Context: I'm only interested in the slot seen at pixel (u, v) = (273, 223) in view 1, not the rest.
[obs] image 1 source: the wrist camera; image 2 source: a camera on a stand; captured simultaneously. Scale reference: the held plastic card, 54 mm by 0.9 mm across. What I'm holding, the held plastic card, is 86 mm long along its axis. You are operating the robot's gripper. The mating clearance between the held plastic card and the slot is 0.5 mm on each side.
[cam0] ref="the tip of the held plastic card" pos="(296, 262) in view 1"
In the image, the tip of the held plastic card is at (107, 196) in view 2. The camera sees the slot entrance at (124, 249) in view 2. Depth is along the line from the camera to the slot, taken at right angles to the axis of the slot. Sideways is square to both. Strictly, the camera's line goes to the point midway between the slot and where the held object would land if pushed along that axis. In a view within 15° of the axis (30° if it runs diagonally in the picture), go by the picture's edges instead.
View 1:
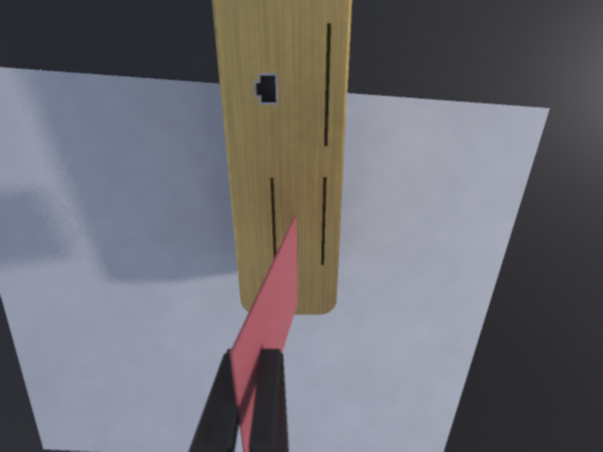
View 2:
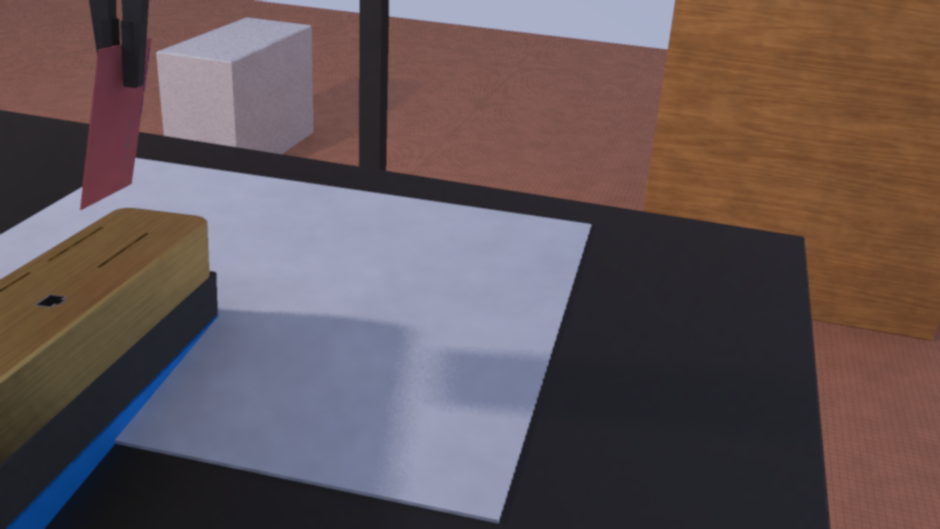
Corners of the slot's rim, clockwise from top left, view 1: (270, 178), (273, 178), (276, 264), (273, 264)
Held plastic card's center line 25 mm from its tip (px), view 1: (285, 292)
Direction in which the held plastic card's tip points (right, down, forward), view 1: [0.19, -0.46, 0.87]
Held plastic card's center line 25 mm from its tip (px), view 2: (112, 154)
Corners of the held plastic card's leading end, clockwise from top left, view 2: (81, 209), (129, 184), (130, 185), (82, 209)
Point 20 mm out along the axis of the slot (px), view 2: (121, 215)
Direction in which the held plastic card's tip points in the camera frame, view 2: [-0.26, 0.90, 0.36]
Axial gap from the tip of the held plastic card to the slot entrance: 26 mm
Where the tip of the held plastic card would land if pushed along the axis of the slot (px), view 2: (110, 241)
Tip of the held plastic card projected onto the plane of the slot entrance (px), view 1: (296, 238)
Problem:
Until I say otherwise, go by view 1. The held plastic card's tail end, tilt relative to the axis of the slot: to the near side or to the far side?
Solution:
Far side
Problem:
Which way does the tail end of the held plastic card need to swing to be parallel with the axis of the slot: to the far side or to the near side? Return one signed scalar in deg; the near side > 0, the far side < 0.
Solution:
3
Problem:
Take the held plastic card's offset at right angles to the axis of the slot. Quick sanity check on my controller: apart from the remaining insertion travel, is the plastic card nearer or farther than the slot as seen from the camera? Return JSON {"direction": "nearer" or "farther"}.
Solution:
{"direction": "farther"}
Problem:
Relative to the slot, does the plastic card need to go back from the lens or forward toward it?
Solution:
Forward toward the lens, 8 mm.
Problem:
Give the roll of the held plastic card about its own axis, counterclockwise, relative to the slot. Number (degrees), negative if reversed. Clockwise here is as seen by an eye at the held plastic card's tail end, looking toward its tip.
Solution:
0
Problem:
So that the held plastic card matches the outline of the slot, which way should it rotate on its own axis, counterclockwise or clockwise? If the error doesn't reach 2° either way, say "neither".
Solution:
neither
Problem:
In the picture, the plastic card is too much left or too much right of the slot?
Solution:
Too much right
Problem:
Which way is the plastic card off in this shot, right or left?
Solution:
It's off to the right.
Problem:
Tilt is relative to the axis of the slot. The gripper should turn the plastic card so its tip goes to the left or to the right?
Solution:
So the tip goes to the left.
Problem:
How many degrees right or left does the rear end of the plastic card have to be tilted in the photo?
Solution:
11° right.
